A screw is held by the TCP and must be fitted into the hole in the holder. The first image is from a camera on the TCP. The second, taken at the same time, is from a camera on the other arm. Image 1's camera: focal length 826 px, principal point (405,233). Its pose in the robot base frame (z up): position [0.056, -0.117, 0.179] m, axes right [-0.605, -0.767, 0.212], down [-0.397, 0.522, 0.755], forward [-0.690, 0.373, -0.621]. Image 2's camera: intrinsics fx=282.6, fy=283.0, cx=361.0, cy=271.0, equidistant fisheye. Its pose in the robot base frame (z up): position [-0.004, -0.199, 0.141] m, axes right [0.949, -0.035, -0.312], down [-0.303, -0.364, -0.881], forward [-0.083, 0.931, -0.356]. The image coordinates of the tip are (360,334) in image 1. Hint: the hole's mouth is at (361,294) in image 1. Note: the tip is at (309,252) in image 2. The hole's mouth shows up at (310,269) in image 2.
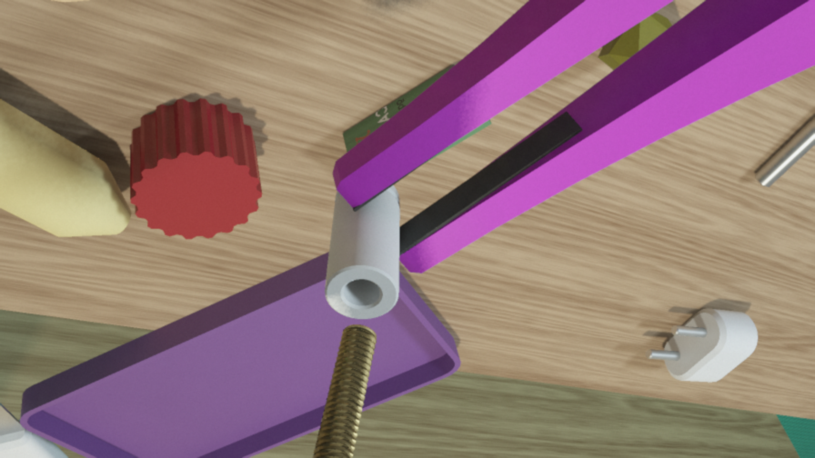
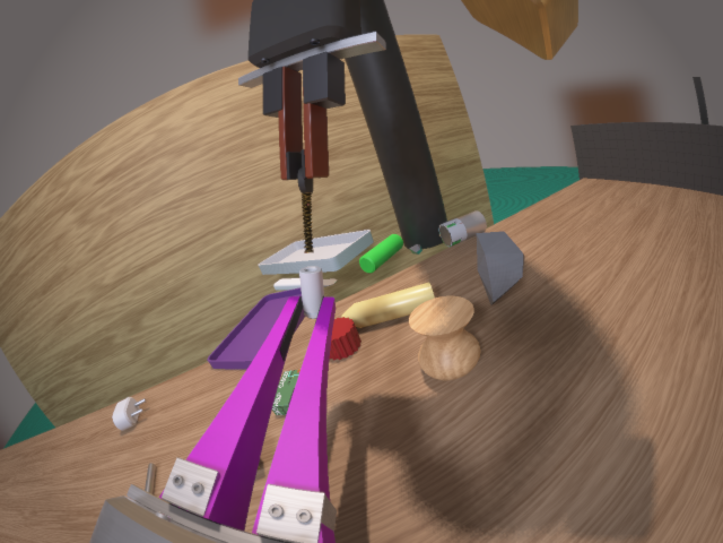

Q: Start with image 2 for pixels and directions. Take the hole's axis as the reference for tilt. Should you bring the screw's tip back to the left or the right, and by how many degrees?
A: The right, 1.5°

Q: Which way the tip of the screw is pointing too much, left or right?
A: It points too much to the left.

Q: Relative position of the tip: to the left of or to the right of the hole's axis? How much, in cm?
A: 0.00 cm

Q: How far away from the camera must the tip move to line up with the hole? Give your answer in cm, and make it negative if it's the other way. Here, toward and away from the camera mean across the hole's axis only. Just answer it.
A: 0.02

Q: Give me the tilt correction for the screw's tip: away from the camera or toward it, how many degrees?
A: Away from the camera, 10.5°

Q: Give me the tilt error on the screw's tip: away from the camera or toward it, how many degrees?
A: Toward the camera, 10.5°
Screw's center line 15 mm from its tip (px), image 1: (342,411)
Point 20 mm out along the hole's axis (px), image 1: (356,381)
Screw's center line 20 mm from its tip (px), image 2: (307,216)
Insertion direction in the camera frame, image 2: [0.03, 0.95, 0.32]
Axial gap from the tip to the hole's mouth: 0.98 cm
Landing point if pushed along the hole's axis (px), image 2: (310,269)
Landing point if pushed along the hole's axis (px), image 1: (362,293)

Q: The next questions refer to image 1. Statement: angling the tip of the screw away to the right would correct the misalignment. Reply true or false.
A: false
